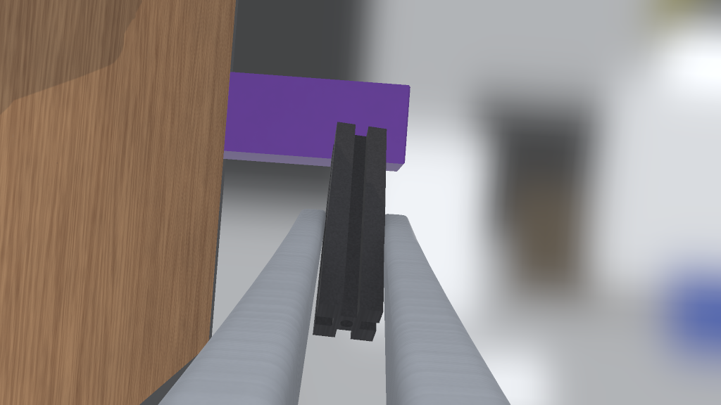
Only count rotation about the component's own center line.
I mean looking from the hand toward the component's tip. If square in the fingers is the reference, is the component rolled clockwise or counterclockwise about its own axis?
Clockwise
